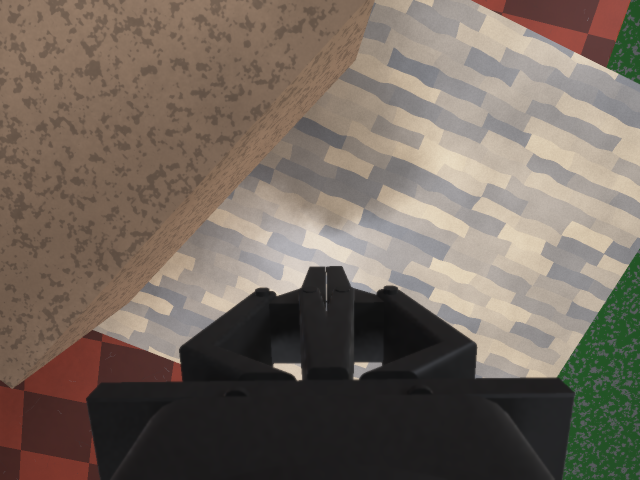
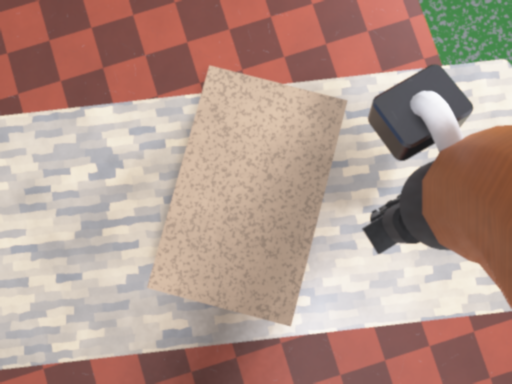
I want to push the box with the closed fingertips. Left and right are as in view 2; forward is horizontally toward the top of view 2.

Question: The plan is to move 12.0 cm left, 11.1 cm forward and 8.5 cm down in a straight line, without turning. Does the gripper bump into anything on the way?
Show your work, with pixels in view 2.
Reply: Path of the gripper's tip: (390, 214) to (258, 118)
Height above the table: 7.8 cm to -0.7 cm
After 4.9 cm, a finger hits the box at (326, 182).
Answer: Yes
